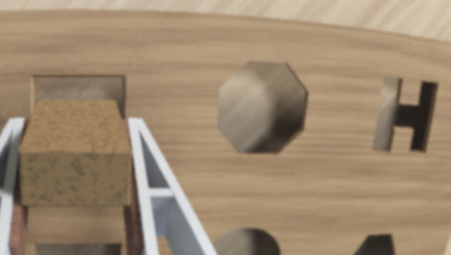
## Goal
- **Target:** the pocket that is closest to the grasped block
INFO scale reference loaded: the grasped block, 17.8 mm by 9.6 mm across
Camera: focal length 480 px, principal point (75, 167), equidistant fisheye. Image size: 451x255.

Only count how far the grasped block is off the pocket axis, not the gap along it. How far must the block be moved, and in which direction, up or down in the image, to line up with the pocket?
1.1 mm down
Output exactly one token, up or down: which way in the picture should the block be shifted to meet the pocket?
down
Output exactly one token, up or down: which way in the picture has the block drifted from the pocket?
up
